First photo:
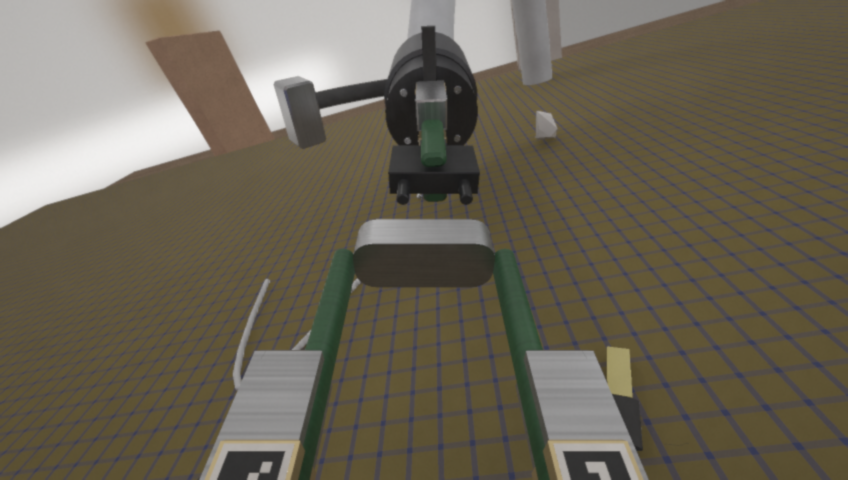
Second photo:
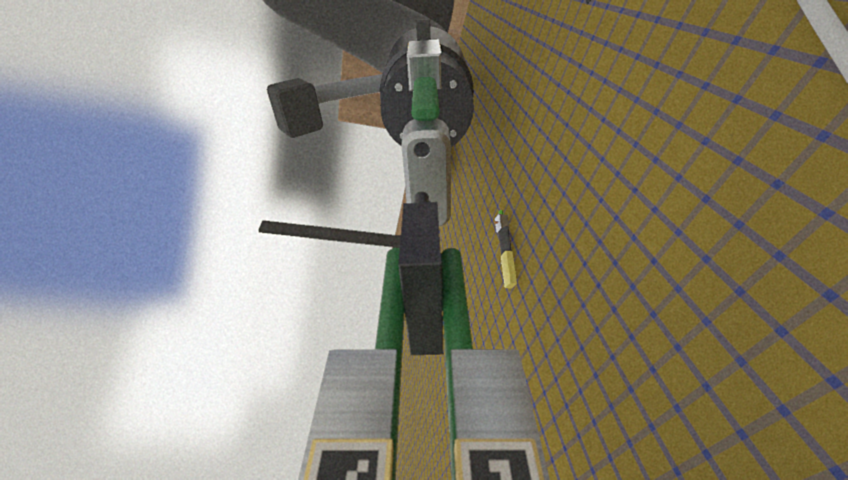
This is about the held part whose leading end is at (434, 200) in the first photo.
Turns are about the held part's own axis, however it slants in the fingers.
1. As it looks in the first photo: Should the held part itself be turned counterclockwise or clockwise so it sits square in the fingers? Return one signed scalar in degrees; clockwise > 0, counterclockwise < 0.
-3
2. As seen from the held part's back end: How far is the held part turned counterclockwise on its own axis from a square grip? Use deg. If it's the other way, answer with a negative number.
3
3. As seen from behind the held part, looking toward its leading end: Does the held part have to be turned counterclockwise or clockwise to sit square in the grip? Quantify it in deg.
clockwise, 3 degrees
